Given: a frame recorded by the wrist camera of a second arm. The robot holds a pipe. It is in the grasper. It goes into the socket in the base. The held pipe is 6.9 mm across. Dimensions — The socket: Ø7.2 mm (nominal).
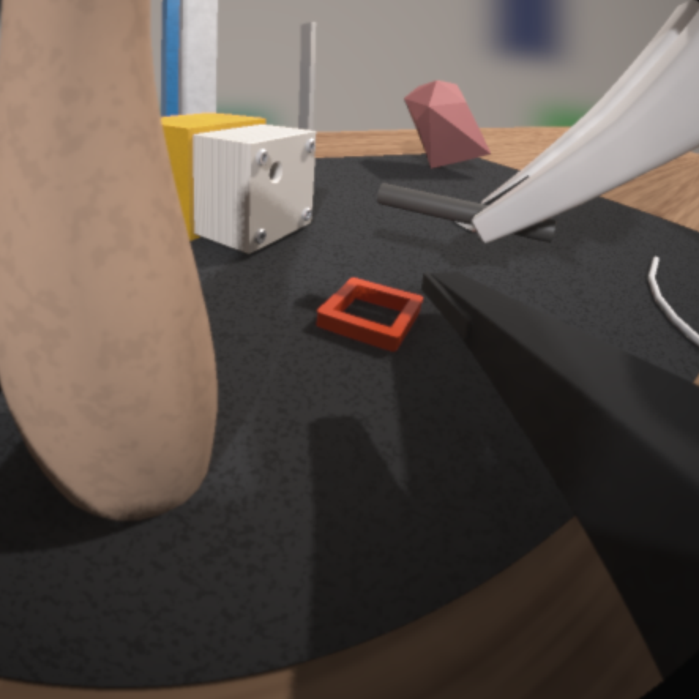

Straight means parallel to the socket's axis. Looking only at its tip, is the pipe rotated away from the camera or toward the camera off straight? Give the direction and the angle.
Toward the camera, 3°

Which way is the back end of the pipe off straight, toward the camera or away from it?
Away from the camera, by 3°.
